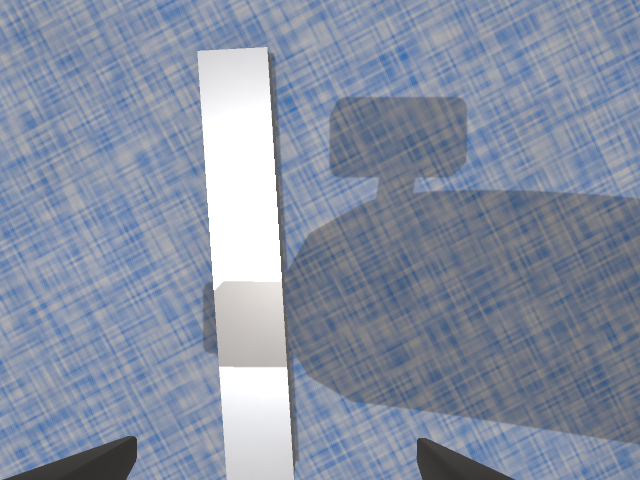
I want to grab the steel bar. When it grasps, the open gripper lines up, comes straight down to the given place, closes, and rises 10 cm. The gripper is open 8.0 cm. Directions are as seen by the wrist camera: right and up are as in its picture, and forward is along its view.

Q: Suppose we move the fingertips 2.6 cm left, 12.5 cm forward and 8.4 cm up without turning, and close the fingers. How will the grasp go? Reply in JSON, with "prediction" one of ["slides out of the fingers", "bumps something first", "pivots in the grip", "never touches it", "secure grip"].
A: {"prediction": "pivots in the grip"}

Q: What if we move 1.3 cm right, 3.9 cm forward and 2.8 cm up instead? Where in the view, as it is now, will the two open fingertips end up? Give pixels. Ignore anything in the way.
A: [212, 325] and [431, 327]

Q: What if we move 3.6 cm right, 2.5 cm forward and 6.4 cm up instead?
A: [271, 225] and [508, 227]

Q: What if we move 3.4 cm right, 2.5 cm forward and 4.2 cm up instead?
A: [264, 292] and [501, 294]
